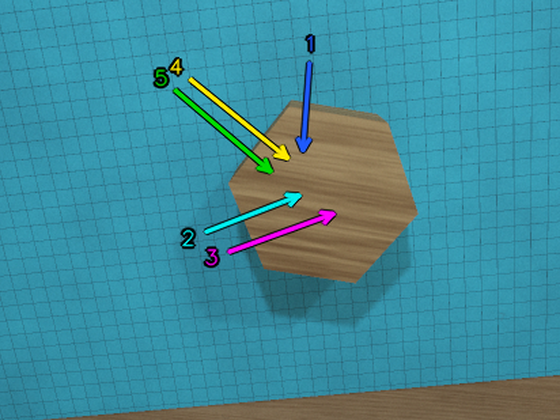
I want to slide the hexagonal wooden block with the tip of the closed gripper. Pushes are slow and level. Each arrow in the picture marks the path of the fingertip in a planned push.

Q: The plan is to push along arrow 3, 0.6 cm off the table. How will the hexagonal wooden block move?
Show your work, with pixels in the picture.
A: The push goes from (229, 251) to (333, 213).
In the picture, it goes mostly right.
The center of mass is at (322, 188). Projected to the push's height, it's at (321, 183).
The push's line passes below the center of mass.
Pushing right, below the center of mass, turns it counterclockwise.
Answer: It slides, and turns counterclockwise by about 30° (seen from above).
